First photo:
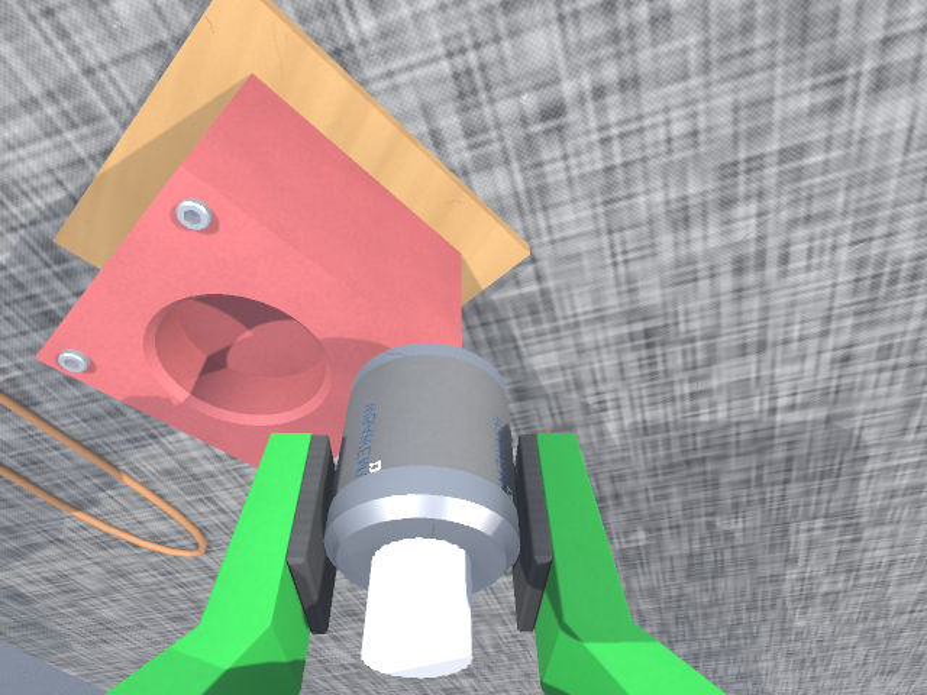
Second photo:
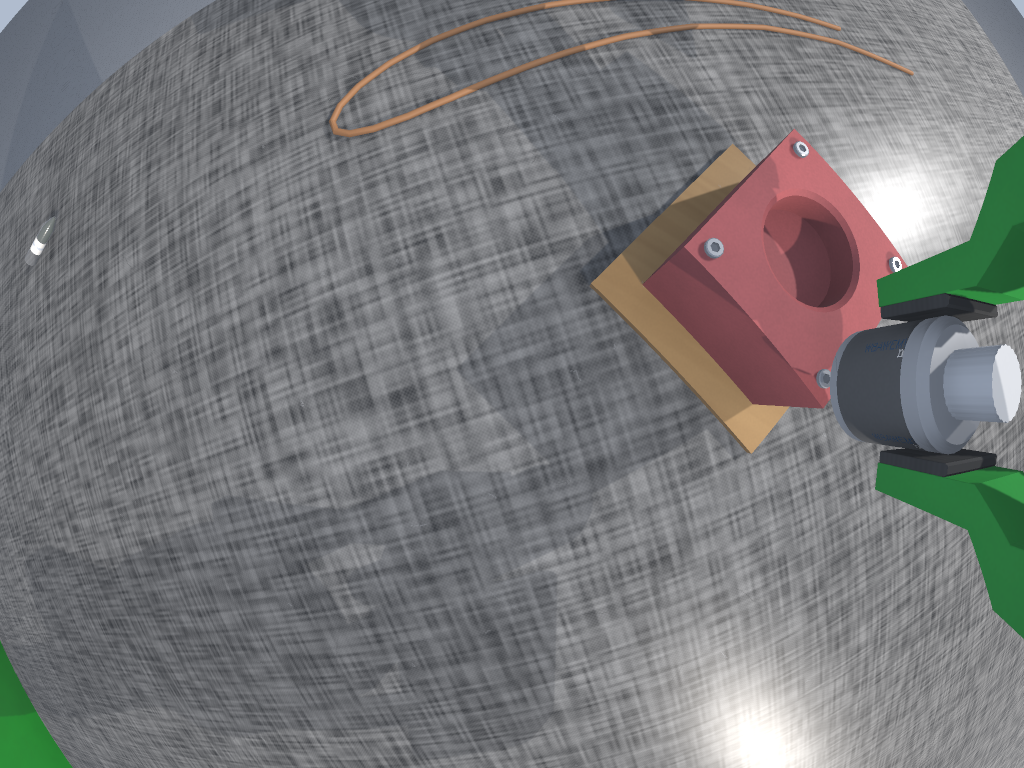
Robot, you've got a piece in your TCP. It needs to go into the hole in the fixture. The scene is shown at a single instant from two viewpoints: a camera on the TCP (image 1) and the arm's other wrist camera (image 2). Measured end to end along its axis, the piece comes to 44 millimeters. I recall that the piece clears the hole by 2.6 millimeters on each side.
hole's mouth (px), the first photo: (239, 366)
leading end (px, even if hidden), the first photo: (430, 392)
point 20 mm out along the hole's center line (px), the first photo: (207, 449)
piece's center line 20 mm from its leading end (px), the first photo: (425, 489)
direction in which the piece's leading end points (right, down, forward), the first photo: [0.00, -0.67, 0.74]
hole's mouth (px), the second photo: (814, 248)
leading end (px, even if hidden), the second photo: (863, 386)
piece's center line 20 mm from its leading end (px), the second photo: (920, 385)
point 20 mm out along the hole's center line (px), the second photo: (859, 225)
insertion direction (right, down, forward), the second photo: [0.03, 0.02, 1.00]
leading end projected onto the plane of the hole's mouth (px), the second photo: (837, 386)
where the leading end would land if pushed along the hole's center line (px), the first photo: (432, 349)

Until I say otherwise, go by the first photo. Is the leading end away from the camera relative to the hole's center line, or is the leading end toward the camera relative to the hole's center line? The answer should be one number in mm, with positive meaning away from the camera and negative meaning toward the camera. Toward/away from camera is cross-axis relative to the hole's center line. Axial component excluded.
-15.0

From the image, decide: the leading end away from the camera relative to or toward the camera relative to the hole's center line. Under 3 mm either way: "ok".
toward

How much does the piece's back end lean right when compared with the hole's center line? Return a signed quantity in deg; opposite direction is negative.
0
